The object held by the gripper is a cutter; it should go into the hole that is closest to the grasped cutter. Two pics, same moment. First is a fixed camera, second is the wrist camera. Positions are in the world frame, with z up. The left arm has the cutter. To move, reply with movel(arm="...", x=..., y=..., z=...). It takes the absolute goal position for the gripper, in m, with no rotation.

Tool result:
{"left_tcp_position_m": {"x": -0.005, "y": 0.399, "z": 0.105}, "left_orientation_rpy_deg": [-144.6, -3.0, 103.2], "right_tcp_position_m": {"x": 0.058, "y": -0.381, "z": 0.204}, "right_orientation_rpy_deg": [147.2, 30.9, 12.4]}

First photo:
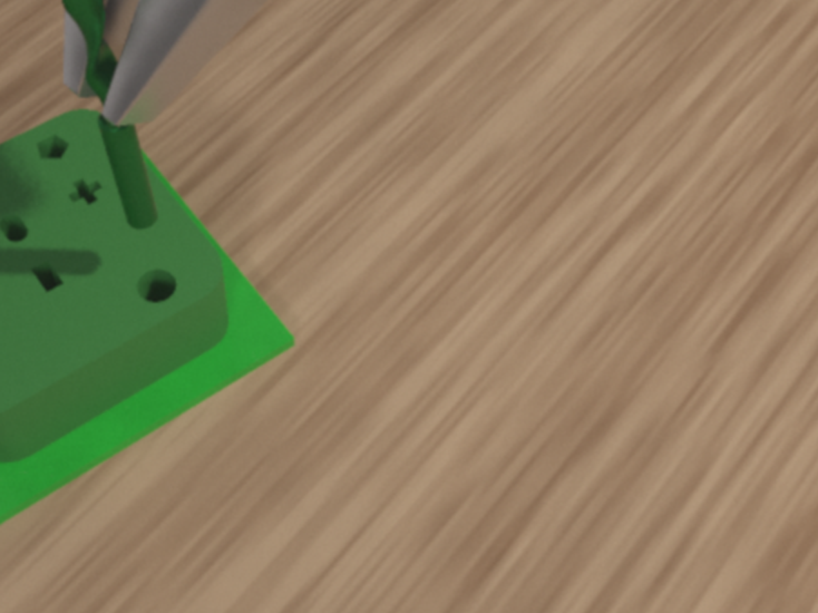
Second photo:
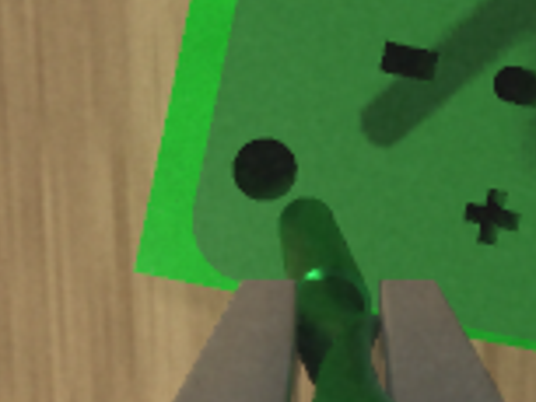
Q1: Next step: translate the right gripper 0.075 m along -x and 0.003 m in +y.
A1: movel(arm="right", x=-0.017, y=-0.378, z=0.204)
